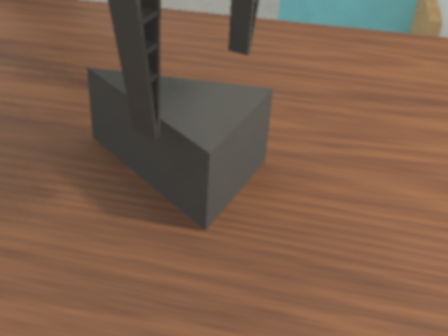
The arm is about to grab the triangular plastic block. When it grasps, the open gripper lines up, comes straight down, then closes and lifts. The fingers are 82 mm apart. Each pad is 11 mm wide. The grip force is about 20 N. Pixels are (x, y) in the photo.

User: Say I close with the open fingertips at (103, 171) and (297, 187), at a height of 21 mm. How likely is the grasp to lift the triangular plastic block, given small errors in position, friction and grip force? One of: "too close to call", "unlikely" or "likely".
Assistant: too close to call
